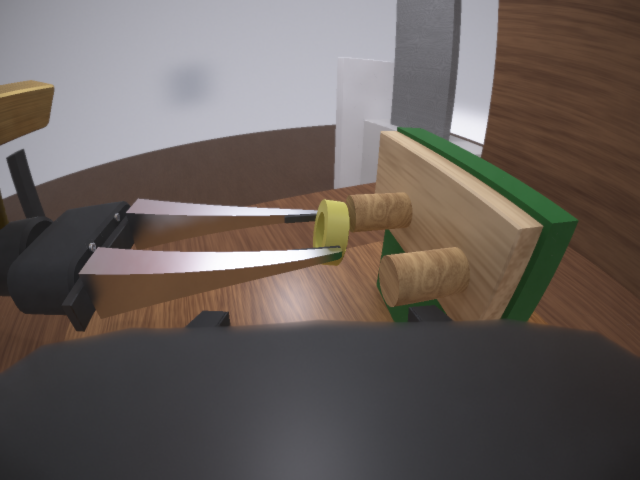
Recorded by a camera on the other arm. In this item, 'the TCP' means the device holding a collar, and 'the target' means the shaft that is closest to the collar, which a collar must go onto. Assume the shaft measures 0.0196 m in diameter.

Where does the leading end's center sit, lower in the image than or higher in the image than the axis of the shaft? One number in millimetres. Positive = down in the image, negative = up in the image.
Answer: 10
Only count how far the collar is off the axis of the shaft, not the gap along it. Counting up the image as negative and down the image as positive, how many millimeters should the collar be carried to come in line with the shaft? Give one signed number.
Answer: -10 mm
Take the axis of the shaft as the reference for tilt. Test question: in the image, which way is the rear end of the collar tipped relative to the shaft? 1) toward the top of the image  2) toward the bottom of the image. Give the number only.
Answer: 1
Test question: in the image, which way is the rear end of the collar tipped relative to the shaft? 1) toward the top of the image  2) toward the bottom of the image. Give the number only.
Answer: 1
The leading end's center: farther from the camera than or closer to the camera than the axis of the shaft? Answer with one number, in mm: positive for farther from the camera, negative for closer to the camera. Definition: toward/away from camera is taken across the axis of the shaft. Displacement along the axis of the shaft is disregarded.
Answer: 6
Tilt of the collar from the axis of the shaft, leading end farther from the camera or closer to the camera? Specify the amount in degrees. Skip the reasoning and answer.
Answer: Farther, 3°
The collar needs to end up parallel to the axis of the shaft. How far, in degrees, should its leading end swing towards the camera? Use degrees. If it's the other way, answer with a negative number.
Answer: 3
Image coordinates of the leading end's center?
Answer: [339, 234]
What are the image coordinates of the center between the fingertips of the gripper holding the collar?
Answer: [331, 231]
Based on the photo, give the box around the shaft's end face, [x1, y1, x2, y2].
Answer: [345, 195, 355, 232]
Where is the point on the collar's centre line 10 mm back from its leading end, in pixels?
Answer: [321, 231]
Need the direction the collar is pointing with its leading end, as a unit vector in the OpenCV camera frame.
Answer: [0.97, 0.10, 0.21]
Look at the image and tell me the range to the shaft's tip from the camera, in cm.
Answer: 15.3 cm
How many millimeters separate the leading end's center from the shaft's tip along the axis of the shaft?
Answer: 5 mm
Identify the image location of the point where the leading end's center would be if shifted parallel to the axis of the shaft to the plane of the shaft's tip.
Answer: [349, 233]
